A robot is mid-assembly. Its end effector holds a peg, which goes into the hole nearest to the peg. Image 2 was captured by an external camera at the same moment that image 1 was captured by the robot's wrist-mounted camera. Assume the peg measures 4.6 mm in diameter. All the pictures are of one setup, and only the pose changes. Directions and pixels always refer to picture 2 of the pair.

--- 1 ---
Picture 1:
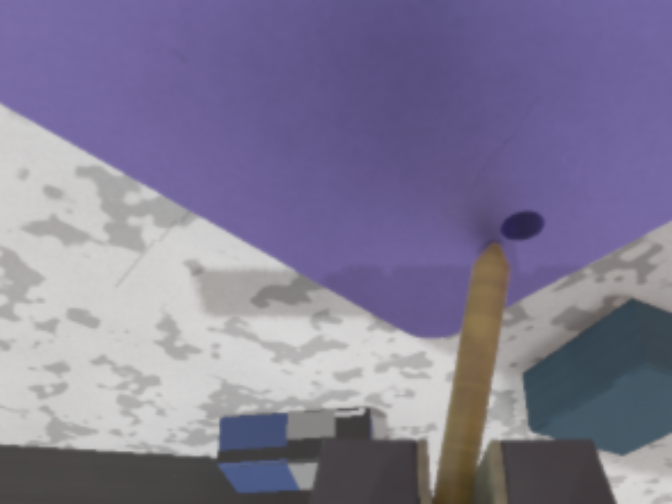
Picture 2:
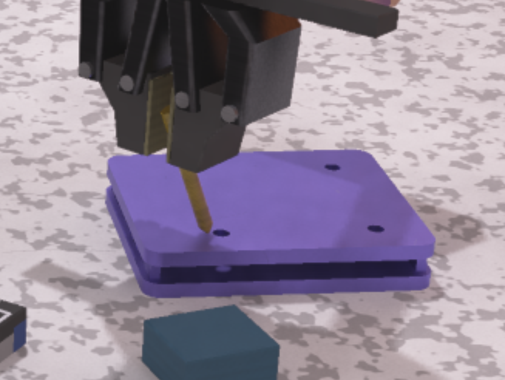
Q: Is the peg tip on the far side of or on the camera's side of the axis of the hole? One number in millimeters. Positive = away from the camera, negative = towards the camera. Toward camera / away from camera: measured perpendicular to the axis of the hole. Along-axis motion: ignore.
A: -1
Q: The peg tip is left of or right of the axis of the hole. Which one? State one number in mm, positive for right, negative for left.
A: -4
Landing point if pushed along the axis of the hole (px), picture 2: (207, 233)
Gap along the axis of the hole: 0 mm

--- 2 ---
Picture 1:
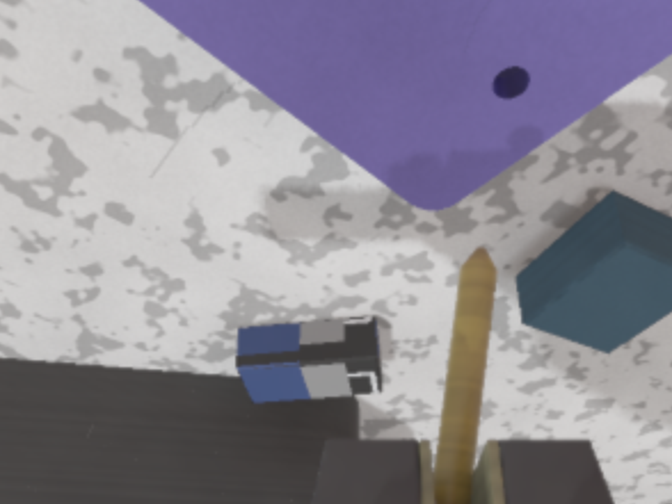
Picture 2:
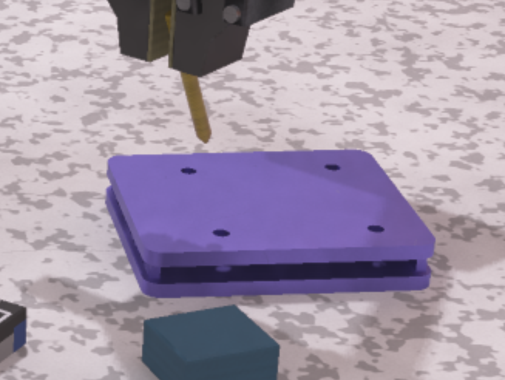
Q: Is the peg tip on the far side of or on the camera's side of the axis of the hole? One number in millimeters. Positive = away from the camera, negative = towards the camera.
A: 2
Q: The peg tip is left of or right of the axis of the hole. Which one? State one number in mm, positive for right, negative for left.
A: -6
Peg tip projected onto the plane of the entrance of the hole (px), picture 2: (199, 229)
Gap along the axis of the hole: 27 mm
